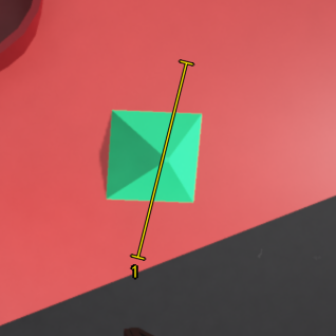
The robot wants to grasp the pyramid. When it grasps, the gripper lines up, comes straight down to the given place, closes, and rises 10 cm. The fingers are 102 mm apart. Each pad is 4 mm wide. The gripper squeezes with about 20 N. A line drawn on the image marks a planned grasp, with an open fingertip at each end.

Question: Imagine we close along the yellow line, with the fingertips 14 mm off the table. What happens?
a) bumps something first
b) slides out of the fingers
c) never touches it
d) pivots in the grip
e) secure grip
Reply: b
